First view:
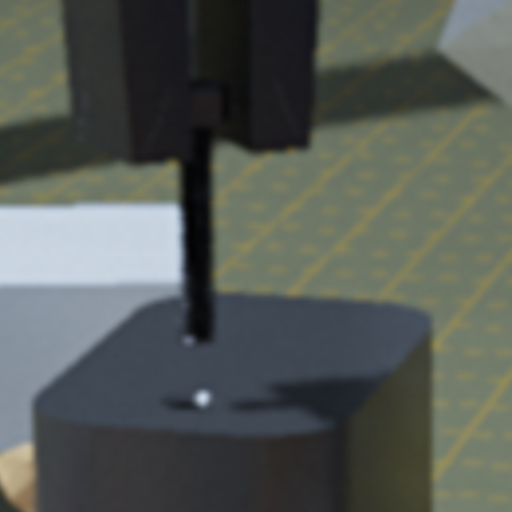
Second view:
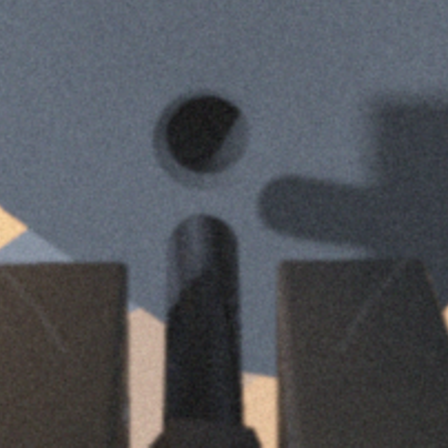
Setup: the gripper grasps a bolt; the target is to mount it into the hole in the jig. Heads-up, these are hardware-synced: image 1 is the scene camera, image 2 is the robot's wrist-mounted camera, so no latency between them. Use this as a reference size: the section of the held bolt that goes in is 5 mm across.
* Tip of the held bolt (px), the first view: (197, 341)
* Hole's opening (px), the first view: (189, 401)
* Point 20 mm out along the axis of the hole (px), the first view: (188, 252)
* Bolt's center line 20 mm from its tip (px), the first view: (196, 189)
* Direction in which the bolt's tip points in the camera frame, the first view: [0.00, 0.97, 0.26]
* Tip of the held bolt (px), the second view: (202, 245)
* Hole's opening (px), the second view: (207, 140)
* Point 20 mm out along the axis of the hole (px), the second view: (209, 268)
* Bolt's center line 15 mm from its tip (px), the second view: (203, 355)
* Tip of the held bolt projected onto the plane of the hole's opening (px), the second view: (202, 188)
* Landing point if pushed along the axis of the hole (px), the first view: (198, 409)
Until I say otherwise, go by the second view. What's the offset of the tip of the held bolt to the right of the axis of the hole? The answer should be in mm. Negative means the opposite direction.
-0.4
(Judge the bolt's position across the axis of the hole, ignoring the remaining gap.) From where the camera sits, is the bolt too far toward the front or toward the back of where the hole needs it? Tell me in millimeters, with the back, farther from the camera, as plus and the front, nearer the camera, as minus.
+3.8 mm
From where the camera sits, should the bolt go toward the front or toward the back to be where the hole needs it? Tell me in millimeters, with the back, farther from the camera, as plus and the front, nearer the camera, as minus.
-3.8 mm
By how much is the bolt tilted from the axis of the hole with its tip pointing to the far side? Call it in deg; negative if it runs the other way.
0
